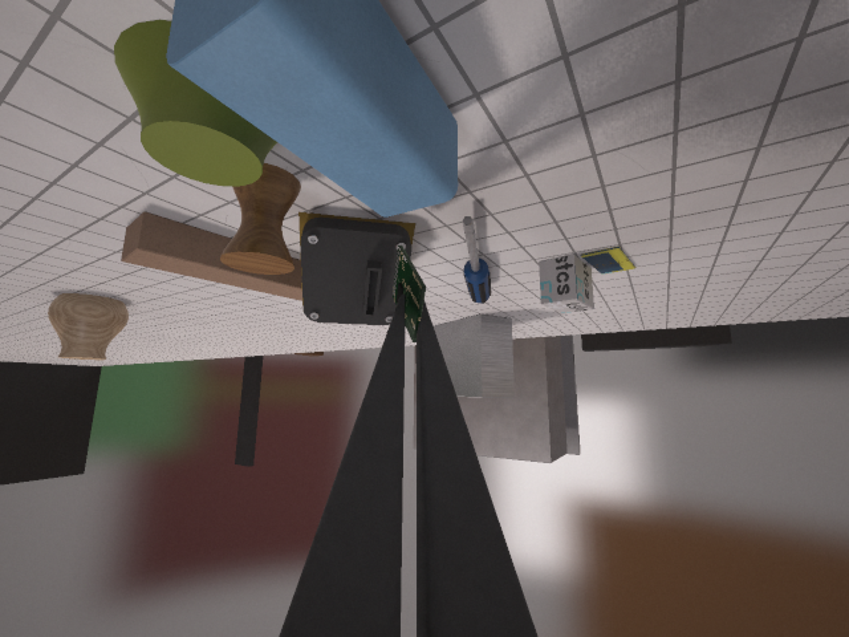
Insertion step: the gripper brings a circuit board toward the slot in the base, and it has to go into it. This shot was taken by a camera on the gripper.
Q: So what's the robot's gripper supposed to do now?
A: Swing the circuit board's tail end 10 degrees left and 6 degrees farther from the camera, pivoting on its leading end. Shift the circuit board 12.0 mm left and 17.9 mm farther from the camera. Then push it straight in.
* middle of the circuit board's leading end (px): [396, 271]
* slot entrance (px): [372, 294]
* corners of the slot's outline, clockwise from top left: [370, 270], [378, 271], [373, 314], [366, 314]
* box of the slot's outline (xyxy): [366, 270, 378, 314]
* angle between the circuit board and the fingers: 18 degrees
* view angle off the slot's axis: 38 degrees
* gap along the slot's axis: 8.1 mm
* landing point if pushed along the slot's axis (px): [395, 260]
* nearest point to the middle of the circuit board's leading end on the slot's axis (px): [372, 304]
